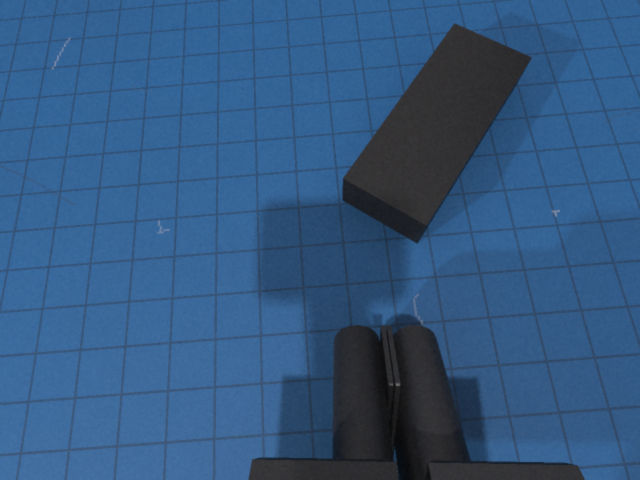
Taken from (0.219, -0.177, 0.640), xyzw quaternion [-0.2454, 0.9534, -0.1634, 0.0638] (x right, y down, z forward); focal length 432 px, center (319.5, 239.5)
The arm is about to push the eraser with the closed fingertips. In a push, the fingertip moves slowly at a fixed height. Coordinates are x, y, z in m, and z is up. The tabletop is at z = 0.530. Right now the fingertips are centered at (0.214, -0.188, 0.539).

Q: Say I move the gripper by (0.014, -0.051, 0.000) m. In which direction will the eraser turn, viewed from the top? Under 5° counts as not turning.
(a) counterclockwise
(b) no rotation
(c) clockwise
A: b

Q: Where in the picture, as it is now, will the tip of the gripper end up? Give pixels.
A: (422, 161)

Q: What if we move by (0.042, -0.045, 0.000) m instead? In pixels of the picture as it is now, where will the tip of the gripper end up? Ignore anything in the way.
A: (317, 137)

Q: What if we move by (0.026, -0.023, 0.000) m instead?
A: (331, 229)

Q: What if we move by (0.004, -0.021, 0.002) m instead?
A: (408, 272)
